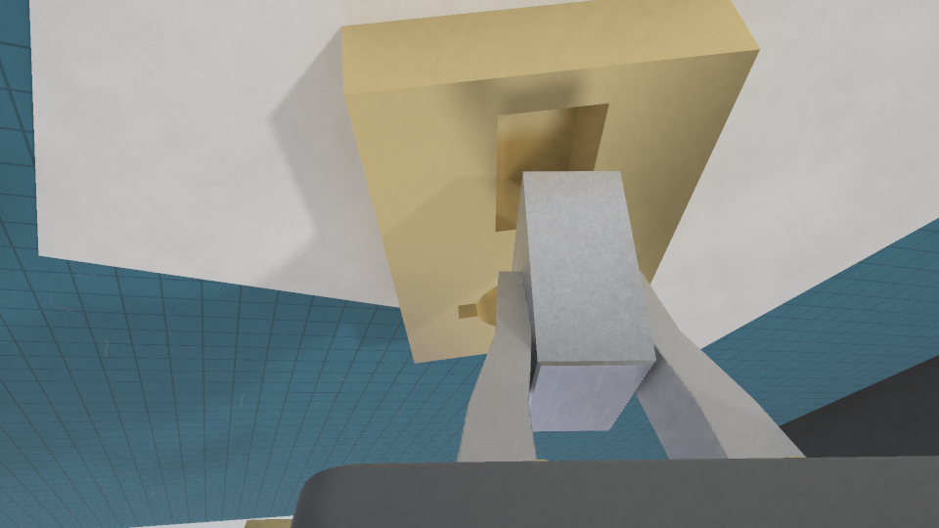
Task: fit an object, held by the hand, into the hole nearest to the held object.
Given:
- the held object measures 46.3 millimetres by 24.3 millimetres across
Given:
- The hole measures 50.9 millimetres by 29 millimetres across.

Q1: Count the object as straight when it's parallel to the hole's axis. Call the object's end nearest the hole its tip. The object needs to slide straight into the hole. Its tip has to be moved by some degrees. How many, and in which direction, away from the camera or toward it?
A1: 2 degrees, toward the camera.
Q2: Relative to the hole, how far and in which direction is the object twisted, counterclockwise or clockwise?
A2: It's twisted 2° clockwise.
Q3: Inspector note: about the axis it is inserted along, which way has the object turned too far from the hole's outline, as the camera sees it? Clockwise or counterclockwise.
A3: clockwise
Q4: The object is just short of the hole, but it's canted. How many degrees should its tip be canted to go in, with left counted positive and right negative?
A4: +7°
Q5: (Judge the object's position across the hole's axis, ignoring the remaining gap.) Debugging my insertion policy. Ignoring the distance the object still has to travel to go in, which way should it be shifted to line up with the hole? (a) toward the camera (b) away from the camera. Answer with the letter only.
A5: a
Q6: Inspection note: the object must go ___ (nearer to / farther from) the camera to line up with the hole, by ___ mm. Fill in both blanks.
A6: Nearer to, 3 mm
